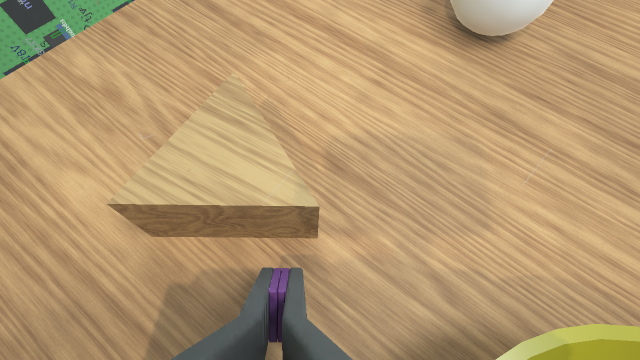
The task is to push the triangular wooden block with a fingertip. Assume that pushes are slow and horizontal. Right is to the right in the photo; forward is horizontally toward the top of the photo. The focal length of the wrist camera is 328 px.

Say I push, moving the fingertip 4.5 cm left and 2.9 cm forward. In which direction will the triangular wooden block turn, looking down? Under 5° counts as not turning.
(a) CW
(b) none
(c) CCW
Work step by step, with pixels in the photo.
The push goes from (282, 290) to (167, 209).
In the photo, it goes mostly left.
The center of mass is at (231, 176). Projected to the push's height, it's at (233, 180).
The push's line passes below the center of mass.
Pushing left, below the center of mass, turns it clockwise.
Answer: a
